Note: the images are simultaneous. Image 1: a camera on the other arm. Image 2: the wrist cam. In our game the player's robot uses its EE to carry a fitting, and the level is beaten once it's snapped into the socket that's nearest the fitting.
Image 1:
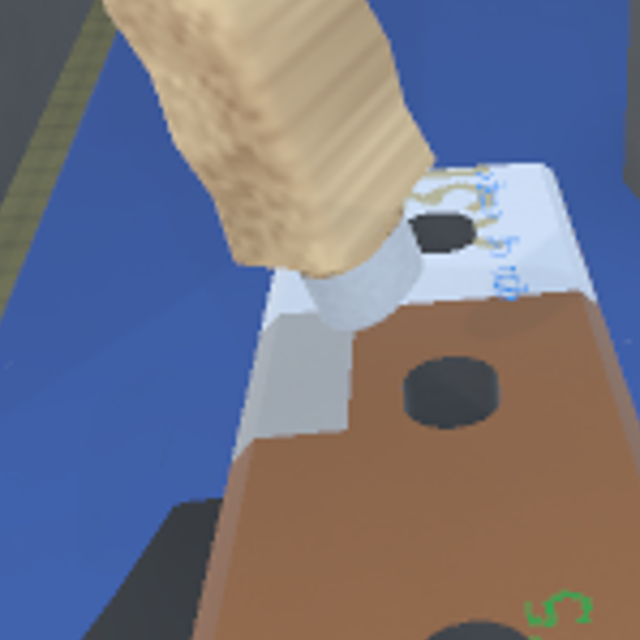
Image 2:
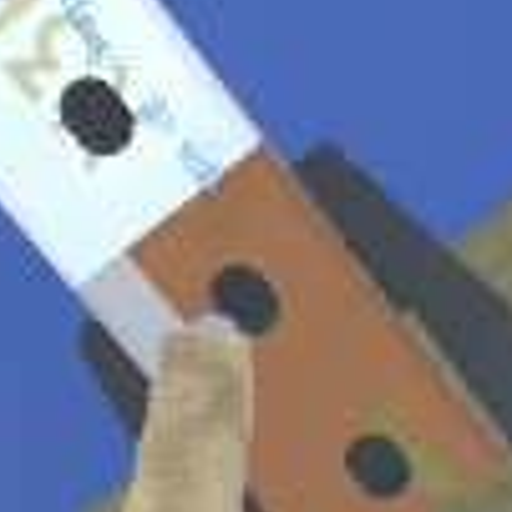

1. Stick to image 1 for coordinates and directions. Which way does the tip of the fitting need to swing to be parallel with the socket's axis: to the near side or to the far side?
Near side
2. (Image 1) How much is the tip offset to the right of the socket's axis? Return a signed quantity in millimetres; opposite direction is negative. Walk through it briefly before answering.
Tip at (374, 289), socket at (451, 390)
Gap along the axis ≈ 9.2 mm
Pushed straight in, it lands at (382, 396)
Its miss has a component of 69.6 px left
Scale that way ≈ 12.96 px/mm
Offset = 69.6 / 12.96 = 5.4 mm
So: -5.4
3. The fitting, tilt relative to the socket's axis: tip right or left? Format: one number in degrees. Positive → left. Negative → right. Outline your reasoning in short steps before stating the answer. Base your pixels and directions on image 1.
Tip at (374, 289)
20 mm back along its center line: (272, 64)
If it were straight, that would be at (355, 34)
The difference has a component of 82.1 px left
At about 14.69 px/mm, that's 82.1 / 14.69 = 5.6 mm
Its back end leans asin(5.6 / 20) = 16° that way, so its tip points right
So: -16
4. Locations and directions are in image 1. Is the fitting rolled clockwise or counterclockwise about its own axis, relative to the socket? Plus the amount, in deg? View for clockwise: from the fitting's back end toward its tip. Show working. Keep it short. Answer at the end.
Across its tip, its midline runs from (342, 330) to (404, 252)
Matched to the socket, that would run from (375, 325) to (373, 256)
So it's rolled about 35° clockwise
So: 35° clockwise
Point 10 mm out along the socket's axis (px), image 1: (445, 274)
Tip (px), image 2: (213, 345)
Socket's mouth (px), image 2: (244, 300)
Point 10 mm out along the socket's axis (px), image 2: (249, 321)
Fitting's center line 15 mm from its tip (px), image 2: (202, 416)
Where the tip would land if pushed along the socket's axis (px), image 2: (211, 325)
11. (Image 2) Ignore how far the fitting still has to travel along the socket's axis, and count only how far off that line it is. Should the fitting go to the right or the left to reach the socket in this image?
The right
